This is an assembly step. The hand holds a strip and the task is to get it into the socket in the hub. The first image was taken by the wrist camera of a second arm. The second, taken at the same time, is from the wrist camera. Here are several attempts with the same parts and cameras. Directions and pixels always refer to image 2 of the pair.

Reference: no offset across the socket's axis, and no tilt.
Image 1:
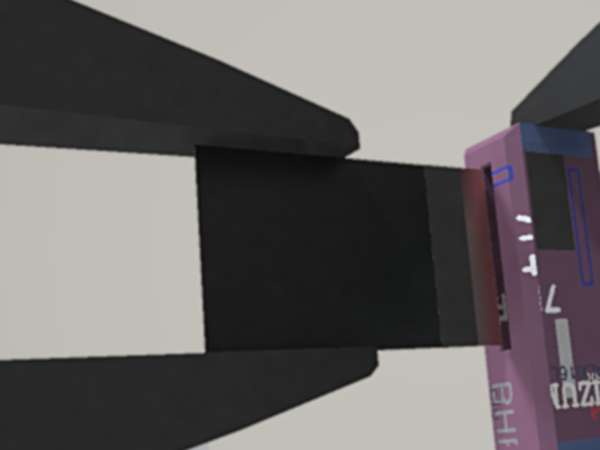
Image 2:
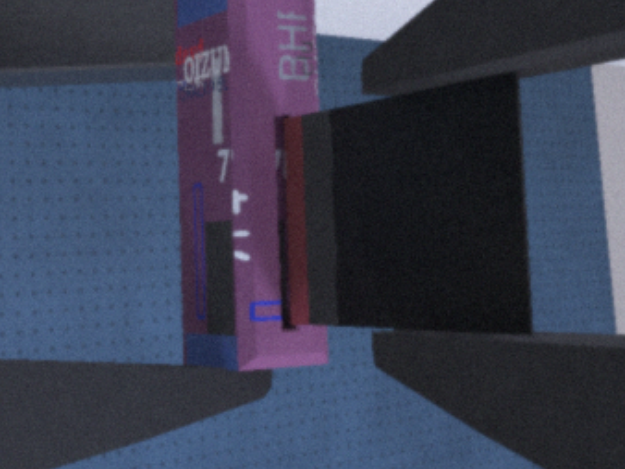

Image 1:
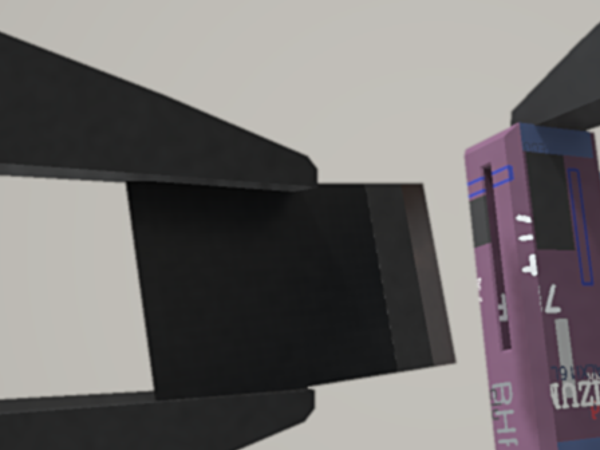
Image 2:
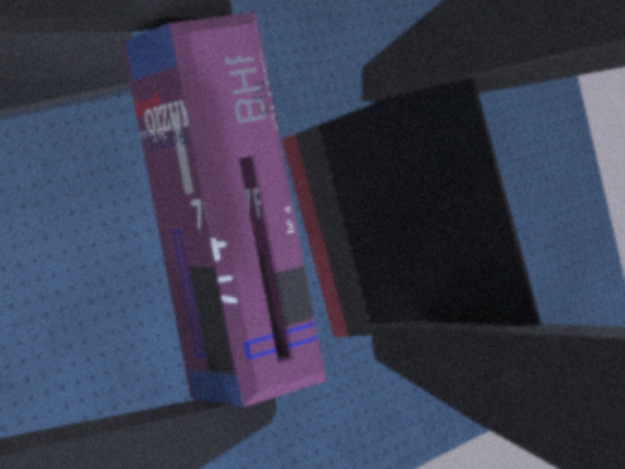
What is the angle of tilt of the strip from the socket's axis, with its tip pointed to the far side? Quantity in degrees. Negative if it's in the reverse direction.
6.7
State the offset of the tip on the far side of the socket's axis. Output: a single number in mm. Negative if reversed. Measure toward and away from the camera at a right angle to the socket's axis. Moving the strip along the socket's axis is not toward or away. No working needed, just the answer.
1
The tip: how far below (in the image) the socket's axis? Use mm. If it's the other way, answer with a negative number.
-2
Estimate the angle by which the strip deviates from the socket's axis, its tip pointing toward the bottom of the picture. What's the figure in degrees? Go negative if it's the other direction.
3.8
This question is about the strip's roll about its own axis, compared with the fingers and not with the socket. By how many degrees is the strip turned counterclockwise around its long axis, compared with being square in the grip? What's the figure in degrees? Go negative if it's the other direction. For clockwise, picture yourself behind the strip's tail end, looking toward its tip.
12.2
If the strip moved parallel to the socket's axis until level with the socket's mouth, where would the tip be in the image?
[271, 239]

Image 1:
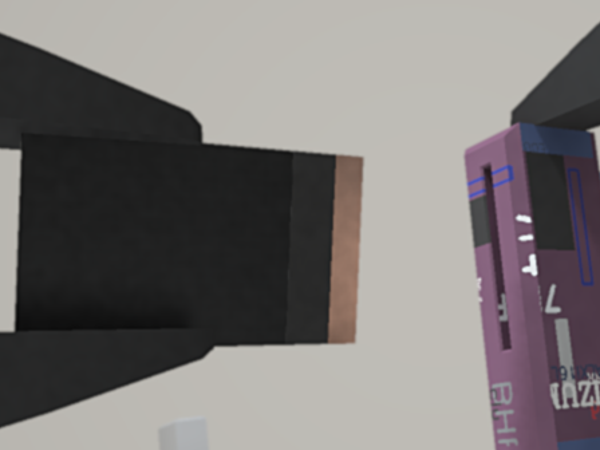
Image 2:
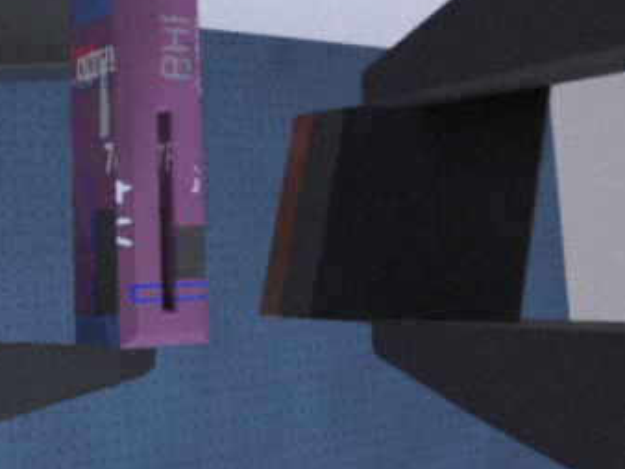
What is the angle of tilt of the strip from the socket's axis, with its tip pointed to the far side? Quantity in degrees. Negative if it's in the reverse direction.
-2.8
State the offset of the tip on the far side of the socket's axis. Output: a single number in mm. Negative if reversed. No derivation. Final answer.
5
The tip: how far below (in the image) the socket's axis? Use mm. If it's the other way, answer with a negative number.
2
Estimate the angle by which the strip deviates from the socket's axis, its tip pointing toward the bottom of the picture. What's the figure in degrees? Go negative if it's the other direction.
-1.1
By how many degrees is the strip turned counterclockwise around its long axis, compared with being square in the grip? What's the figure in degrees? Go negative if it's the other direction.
-14.2
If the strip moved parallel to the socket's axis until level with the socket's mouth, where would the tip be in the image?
[203, 221]

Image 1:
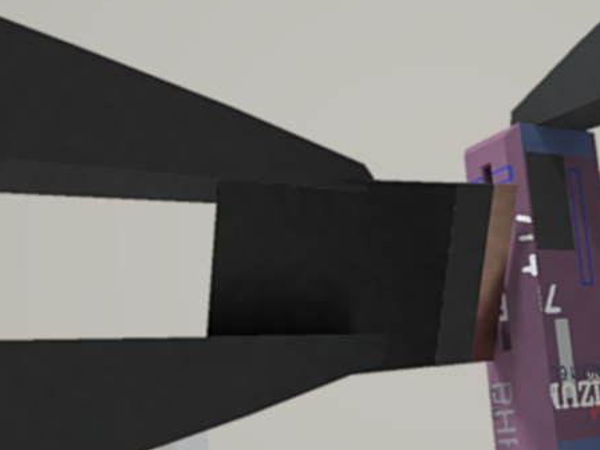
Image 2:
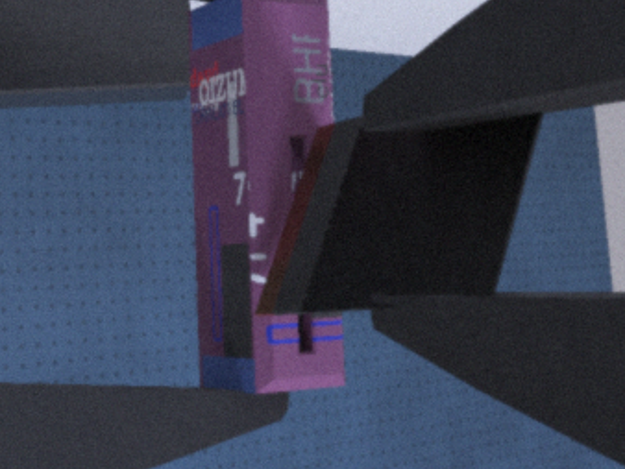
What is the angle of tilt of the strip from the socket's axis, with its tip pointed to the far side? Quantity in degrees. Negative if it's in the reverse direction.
-0.4
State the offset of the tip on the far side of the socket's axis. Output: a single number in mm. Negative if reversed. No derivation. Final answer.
-2
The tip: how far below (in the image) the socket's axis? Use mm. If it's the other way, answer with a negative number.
-3
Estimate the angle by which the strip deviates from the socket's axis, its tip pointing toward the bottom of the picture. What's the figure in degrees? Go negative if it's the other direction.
2.0
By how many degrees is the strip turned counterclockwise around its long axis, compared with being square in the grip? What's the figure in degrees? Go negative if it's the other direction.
-25.1
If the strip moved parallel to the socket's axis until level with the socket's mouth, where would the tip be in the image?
[286, 219]
